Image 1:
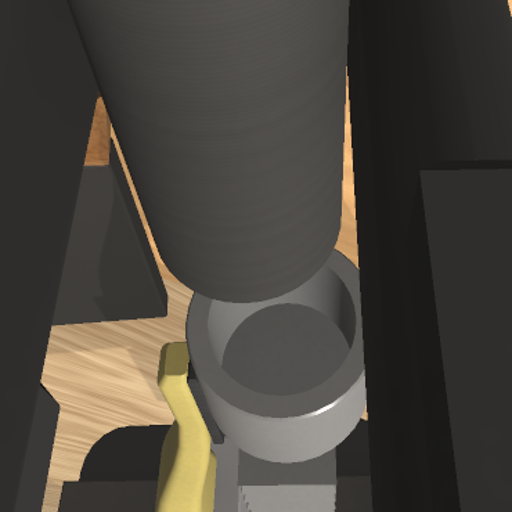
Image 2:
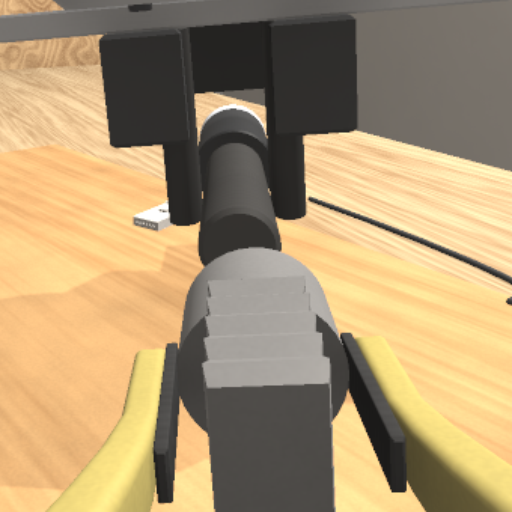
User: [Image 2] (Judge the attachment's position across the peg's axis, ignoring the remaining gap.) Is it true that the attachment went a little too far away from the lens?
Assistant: Yes
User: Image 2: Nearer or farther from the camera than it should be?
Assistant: farther
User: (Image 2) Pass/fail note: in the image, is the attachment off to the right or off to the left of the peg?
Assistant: Off to the right
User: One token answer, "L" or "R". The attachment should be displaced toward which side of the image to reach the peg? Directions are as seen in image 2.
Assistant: L
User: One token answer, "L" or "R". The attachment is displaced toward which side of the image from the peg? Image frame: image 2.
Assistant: R
